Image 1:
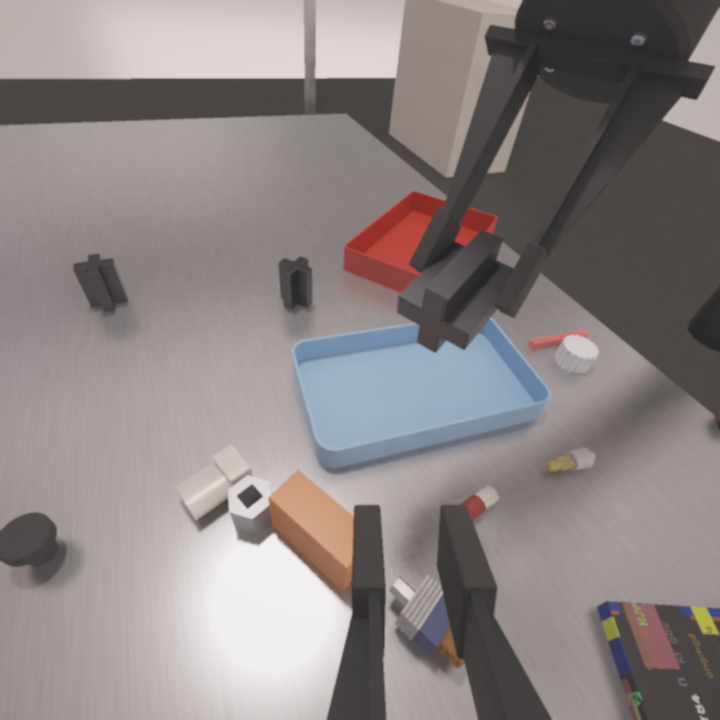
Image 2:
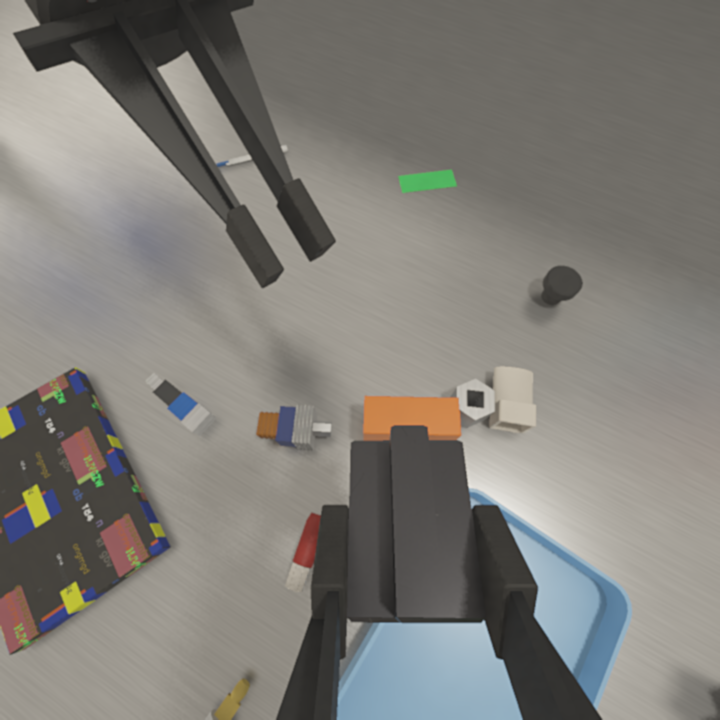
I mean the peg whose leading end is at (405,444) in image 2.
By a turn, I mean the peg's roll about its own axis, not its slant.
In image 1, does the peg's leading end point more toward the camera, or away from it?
toward
